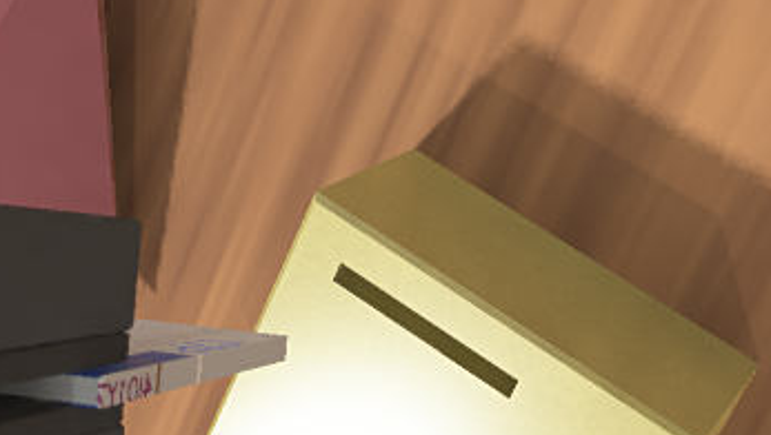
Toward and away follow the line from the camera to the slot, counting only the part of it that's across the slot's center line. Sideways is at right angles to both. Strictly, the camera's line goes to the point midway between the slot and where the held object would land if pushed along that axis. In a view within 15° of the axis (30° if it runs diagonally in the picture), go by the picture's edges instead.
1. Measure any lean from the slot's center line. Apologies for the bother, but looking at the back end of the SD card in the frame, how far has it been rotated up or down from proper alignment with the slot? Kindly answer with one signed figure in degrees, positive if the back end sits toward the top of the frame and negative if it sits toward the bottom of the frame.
+7°
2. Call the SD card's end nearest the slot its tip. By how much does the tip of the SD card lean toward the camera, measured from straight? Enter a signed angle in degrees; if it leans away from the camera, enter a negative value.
-14°
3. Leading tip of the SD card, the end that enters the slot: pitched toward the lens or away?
Away
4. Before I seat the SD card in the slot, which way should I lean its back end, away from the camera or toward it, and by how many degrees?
Away from the camera, by 14 degrees.
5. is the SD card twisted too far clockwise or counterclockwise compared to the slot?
counterclockwise
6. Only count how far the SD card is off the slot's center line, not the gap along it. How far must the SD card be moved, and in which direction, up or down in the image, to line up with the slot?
12.8 mm down
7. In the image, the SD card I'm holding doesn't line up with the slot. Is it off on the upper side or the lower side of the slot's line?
upper
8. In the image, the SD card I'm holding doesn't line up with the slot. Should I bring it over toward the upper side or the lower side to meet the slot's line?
lower
